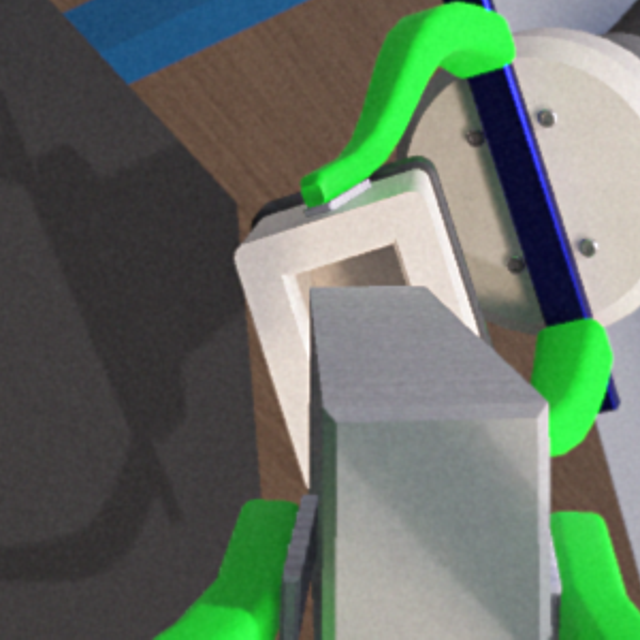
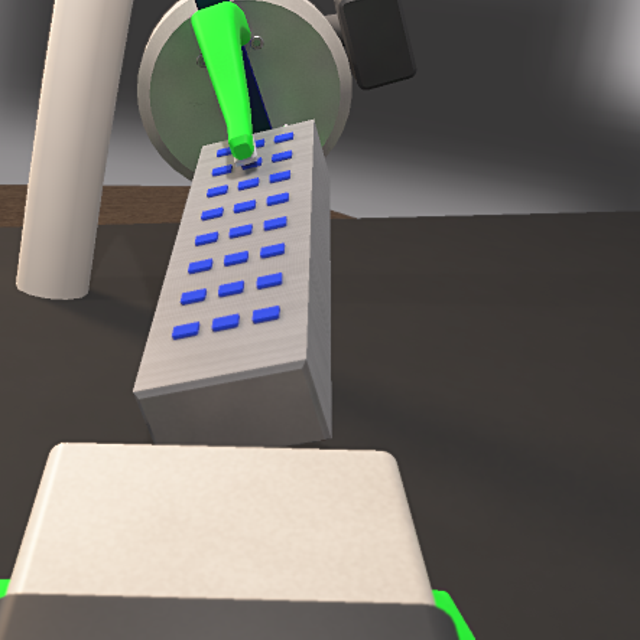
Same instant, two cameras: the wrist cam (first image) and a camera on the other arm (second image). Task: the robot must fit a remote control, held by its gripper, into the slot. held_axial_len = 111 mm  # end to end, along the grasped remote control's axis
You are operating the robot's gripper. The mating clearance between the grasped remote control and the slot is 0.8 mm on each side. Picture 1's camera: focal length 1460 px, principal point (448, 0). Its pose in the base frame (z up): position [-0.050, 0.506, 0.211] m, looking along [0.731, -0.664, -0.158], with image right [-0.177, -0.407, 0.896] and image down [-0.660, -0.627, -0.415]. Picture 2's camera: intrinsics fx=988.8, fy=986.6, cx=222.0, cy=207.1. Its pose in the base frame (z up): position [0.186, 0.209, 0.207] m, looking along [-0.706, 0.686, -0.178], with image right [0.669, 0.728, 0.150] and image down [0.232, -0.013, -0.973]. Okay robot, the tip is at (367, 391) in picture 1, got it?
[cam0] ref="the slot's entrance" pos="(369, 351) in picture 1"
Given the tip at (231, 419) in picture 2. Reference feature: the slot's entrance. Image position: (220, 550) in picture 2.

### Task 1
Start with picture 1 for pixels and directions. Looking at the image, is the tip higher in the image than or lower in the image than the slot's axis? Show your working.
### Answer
Tip at (367, 391), slot at (369, 351)
Gap along the axis ≈ 32.4 mm
Pushed straight in, it lands at (377, 339)
Its miss has a component of 12.0 px up in the image
Scale that way ≈ 5.77 px/mm
Offset = 12.0 / 5.77 = 2.1 mm
Answer: higher
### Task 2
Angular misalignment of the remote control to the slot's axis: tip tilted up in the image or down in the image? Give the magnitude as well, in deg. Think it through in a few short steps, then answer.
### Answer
Tip at (367, 391)
50 mm back along its center line: (388, 457)
If it were straight, that would be at (343, 509)
The difference has a component of 50.6 px up in the image
At about 8.55 px/mm, that's 50.6 / 8.55 = 5.9 mm
Its tail end leans asin(5.9 / 50) = 7° that way, so its tip points down in the image
Answer: down, 7°
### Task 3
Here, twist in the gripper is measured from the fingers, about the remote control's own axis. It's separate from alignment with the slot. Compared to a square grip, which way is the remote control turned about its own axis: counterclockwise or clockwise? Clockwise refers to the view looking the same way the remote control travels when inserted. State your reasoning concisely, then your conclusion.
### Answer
Across its tip, its midline runs from (315, 392) to (418, 390)
Square in the fingers, that would run from (315, 389) to (418, 392)
So it's rolled about 3° counterclockwise
Answer: counterclockwise
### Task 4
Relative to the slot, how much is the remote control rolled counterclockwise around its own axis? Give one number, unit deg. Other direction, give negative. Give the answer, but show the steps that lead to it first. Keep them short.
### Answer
Across its tip, its midline runs from (315, 392) to (418, 390)
Matched to the slot, that would run from (317, 408) to (415, 374)
So it's rolled about 18° clockwise
Answer: -18
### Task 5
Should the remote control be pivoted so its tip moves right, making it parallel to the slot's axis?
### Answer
yes
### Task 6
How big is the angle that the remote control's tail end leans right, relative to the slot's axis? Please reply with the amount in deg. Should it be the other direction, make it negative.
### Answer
+6
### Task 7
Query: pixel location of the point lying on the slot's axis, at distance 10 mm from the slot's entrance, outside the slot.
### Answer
(365, 366)
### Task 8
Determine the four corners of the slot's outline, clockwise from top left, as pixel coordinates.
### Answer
(287, 277), (393, 244), (450, 424), (345, 458)
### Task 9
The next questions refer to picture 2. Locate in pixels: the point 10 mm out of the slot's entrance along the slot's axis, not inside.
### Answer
(221, 507)
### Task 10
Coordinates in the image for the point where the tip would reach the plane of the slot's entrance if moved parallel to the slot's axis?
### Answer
(231, 539)
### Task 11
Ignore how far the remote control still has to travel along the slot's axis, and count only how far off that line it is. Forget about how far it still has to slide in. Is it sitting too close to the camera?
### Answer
Yes
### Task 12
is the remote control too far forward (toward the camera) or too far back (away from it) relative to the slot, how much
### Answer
too far forward, 2.0 mm
